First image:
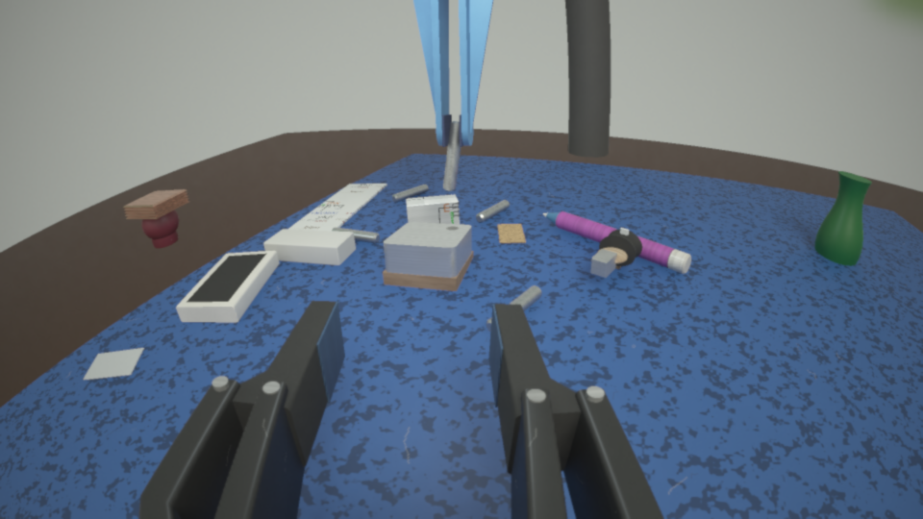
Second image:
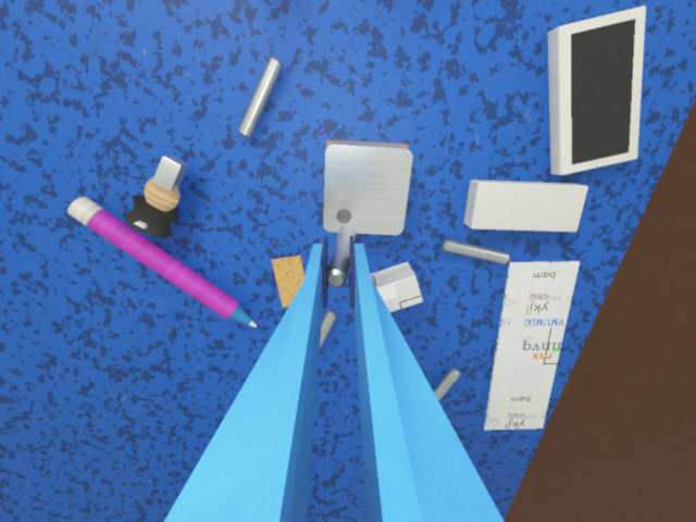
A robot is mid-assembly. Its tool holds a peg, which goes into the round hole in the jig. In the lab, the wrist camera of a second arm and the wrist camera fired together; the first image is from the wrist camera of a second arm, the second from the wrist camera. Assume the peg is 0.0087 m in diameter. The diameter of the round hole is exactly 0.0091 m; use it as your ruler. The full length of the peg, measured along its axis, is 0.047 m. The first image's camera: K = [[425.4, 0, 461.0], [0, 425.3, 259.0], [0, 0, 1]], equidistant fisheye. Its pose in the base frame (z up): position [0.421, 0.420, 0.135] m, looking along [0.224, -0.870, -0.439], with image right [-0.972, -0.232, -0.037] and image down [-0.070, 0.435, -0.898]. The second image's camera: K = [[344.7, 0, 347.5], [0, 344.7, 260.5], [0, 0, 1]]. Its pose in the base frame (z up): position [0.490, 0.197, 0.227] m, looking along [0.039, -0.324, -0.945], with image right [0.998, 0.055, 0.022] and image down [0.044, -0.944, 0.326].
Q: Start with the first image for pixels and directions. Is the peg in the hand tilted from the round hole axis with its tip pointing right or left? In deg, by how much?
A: 8° left

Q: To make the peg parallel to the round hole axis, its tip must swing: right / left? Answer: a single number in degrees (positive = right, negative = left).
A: 8

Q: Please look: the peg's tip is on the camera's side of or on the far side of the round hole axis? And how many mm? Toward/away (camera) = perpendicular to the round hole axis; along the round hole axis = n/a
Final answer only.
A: 0.1 mm to the far side

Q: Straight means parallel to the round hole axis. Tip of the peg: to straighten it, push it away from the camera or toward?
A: Away

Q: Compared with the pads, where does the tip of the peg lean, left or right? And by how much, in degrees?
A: 7° left

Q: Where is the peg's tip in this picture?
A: [449, 190]

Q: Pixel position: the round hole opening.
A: [452, 228]

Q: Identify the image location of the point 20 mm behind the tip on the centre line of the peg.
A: [452, 161]

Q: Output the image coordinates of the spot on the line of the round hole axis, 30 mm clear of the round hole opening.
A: [451, 185]

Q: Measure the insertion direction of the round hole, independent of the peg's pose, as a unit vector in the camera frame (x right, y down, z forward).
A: [0.01, 0.93, 0.35]

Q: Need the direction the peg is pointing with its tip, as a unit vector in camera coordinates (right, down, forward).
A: [-0.12, 0.95, 0.28]

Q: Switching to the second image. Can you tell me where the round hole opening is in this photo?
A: [344, 216]

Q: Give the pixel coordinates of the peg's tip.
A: [347, 231]

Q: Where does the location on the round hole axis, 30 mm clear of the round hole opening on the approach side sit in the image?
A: [344, 233]

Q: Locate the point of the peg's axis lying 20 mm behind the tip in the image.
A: [343, 249]

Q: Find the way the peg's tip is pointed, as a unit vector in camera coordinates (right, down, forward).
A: [0.10, -0.50, 0.86]

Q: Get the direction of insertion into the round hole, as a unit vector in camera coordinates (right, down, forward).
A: [-0.02, -0.41, 0.91]

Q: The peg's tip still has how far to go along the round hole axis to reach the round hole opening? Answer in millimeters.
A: 27.0 mm

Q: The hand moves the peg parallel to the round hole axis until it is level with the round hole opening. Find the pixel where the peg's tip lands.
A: [346, 215]

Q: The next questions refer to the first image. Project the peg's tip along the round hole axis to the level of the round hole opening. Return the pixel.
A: [450, 228]
